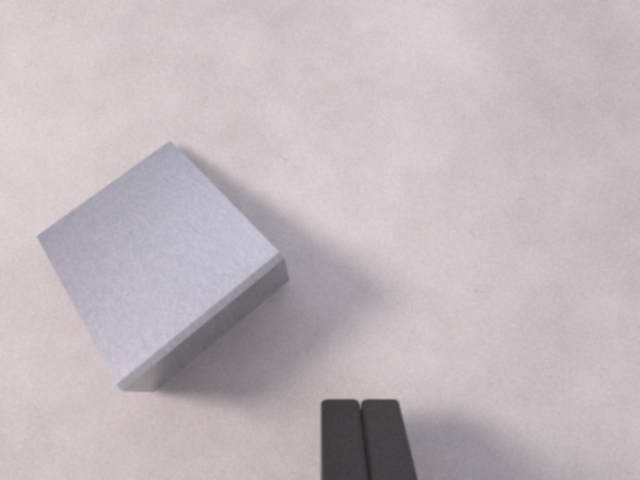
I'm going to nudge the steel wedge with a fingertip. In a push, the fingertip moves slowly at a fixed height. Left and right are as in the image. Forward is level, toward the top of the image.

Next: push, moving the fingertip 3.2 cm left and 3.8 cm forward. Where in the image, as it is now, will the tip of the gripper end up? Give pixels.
(235, 278)

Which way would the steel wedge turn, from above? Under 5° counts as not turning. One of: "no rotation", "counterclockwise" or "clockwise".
counterclockwise
